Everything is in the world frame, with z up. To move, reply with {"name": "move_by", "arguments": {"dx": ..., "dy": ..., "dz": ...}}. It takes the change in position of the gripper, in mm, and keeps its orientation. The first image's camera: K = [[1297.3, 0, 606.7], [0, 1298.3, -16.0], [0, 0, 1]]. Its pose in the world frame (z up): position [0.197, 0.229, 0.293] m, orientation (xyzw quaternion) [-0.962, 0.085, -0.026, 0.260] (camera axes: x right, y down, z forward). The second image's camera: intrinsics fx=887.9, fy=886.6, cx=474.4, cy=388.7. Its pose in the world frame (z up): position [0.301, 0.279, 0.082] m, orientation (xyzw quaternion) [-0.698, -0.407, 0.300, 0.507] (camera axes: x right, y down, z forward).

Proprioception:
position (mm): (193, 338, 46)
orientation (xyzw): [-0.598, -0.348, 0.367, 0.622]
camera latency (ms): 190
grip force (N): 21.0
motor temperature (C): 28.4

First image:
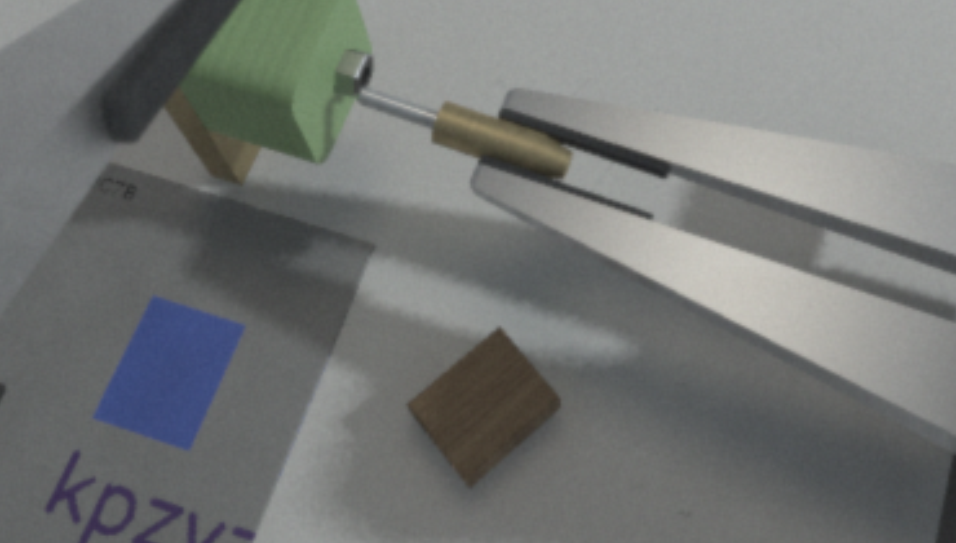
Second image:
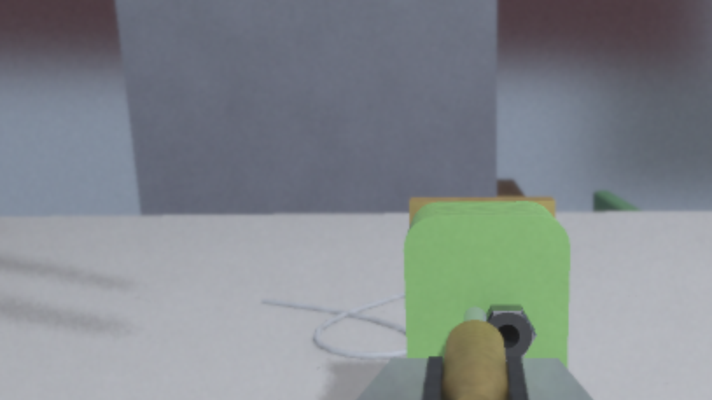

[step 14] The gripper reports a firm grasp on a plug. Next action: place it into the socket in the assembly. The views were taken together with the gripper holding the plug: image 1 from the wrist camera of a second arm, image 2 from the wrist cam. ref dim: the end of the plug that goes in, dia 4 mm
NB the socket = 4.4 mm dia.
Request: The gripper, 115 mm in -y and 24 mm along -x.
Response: {"name": "move_by", "arguments": {"dx": -24, "dy": -115, "dz": 0}}
